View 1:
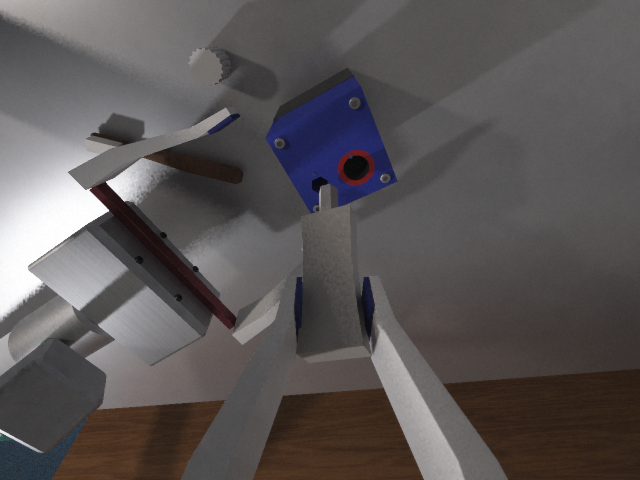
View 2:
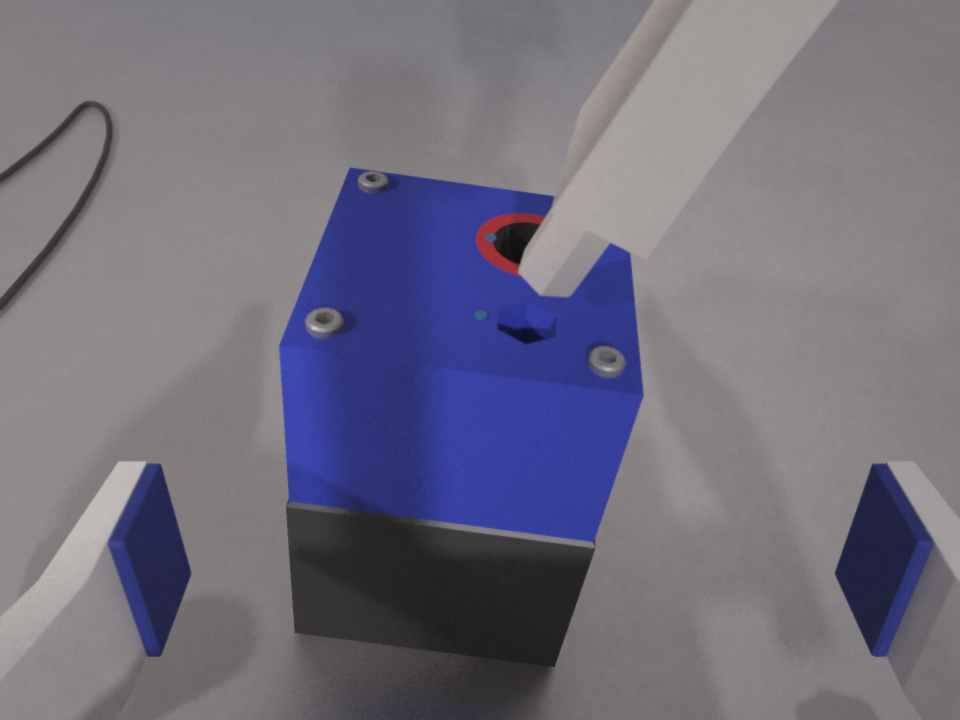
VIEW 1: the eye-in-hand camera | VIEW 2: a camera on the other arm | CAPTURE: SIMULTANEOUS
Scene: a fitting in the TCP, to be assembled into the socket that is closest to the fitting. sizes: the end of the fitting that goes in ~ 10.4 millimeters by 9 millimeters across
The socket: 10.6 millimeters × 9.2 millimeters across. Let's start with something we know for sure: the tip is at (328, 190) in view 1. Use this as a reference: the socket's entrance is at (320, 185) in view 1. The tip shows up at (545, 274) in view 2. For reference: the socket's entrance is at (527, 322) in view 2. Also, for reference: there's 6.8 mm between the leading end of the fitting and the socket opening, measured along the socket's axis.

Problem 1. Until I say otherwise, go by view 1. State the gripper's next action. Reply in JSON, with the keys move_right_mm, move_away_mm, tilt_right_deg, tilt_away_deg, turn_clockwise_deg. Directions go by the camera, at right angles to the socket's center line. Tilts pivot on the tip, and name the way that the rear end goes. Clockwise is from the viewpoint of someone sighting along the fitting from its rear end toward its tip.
{"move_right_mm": -4.3, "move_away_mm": 0.0, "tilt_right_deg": 1, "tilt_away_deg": -19, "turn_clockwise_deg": -7}
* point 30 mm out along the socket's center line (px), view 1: (320, 211)
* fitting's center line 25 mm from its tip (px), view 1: (329, 226)
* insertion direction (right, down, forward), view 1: [-0.01, -0.57, 0.82]
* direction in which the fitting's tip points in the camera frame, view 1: [-0.01, -0.81, 0.59]
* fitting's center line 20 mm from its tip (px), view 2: (609, 182)
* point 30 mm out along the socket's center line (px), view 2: (560, 150)
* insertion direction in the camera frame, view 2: [-0.11, 0.74, 0.67]
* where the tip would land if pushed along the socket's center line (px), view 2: (539, 308)
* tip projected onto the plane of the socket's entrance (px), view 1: (327, 185)
